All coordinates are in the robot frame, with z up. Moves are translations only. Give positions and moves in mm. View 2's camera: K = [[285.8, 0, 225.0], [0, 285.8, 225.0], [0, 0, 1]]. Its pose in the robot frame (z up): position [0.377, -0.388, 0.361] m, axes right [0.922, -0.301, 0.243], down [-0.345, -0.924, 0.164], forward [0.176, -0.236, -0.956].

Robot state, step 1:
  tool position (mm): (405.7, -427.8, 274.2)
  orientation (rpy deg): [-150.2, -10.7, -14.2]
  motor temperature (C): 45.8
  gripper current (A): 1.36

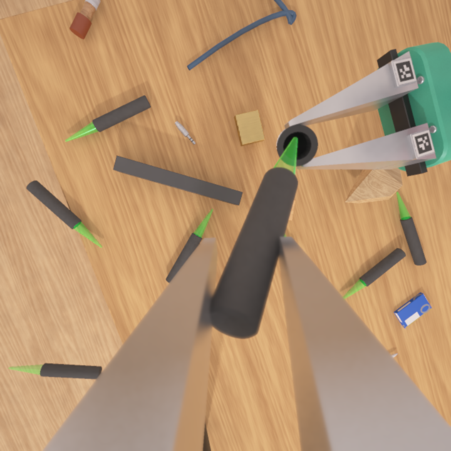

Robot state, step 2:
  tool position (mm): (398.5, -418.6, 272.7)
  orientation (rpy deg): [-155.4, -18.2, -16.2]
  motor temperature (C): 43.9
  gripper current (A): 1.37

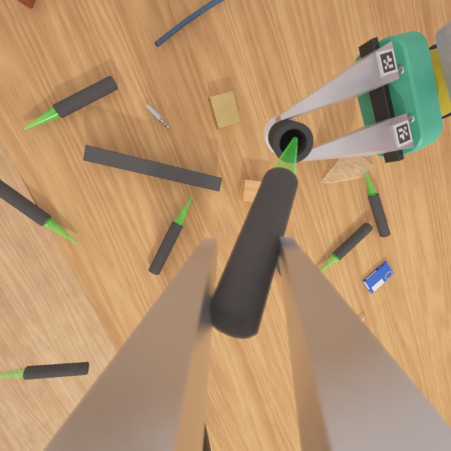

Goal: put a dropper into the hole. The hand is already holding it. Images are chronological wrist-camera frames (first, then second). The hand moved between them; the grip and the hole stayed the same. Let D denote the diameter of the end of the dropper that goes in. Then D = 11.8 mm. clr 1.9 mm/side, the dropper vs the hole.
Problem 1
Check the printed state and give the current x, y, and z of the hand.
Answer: (398.5, -418.6, 272.7)
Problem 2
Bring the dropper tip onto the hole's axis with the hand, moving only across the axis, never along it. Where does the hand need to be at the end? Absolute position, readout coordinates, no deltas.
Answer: (399.1, -422.7, 272.4)
